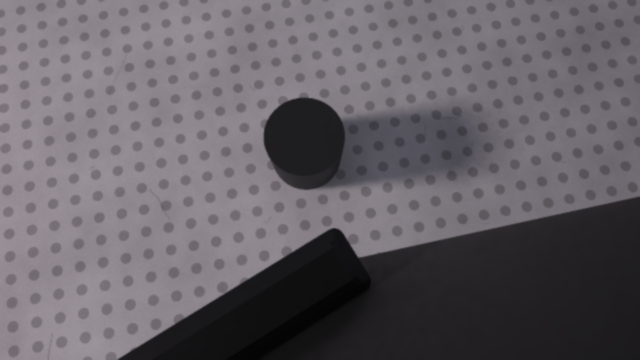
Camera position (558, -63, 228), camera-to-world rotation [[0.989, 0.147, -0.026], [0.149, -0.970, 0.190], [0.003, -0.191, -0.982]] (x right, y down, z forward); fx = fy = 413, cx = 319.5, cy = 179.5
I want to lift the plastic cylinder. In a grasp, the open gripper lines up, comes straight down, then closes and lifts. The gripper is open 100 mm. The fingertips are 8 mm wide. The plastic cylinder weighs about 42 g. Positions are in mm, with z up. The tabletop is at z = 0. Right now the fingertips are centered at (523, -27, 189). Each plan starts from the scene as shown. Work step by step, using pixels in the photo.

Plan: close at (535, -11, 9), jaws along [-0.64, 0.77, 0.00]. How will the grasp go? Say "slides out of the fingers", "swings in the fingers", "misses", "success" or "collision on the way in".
Open fingertips: (246, 84) and (339, 236)
Their height above the table: 9 mm
Way in: clear.
The fingers overlap it by 30 mm from their tips.
Width at the pads: 37 mm
Once gripped, the pads press on it about 15° from head-on.
Weight: about 42 g
Center of mass: (305, 146), 9 mm horizontally from the middle of where it's gripped
The pads can hold that.
Answer: success

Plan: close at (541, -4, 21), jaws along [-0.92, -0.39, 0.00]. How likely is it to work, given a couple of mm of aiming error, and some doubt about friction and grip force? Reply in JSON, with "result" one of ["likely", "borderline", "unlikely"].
Open fingertips: (208, 163) and (395, 118)
Their height above the table: 21 mm
Way in: clear.
The fingers overlap it by 18 mm from their tips.
Width at the pads: 38 mm
Once gripped, the pads press on it head-on.
Weight: about 42 g
Center of mass: (305, 146), 3 mm horizontally from the middle of where it's gripped
The pads can hold that.
Answer: {"result": "likely"}

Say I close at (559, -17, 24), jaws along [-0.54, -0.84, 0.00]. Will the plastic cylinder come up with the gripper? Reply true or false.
Open fingertips: (265, 244) and (395, 99)
Their height above the table: 24 mm
Way in: clear.
The fingers overlap it by 15 mm from their tips.
They meet a corner or a slope.
That's too steep for friction to hold.
Answer: false
